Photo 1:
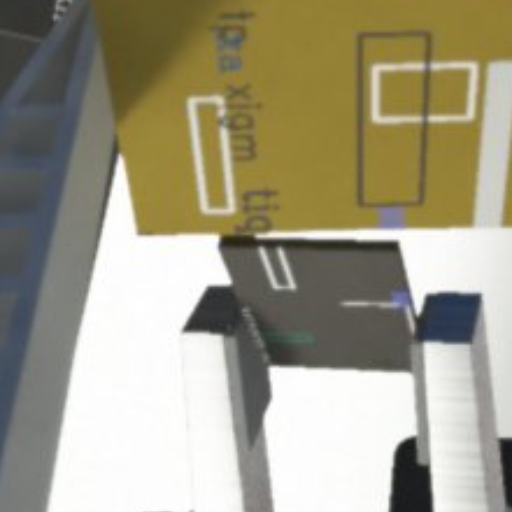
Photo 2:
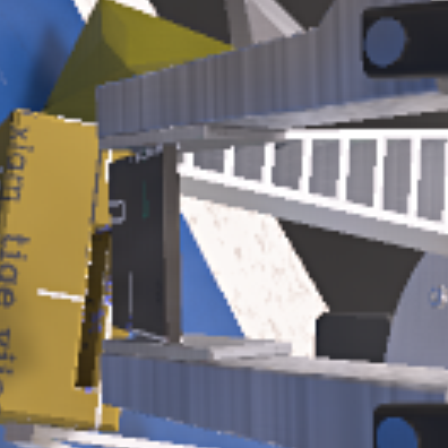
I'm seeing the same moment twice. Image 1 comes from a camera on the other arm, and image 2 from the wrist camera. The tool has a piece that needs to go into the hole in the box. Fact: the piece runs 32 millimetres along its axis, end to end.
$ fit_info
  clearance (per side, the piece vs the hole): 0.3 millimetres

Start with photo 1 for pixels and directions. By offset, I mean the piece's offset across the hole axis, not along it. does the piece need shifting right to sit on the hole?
yes
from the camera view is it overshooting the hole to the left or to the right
to the left
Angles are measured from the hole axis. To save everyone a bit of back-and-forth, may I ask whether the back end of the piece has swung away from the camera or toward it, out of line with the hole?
Away
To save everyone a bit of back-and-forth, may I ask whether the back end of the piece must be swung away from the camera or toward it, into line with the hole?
Toward
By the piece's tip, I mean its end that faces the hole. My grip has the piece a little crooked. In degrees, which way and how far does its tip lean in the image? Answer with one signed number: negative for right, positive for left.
8.8°
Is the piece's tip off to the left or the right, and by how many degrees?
The left, 8.8°
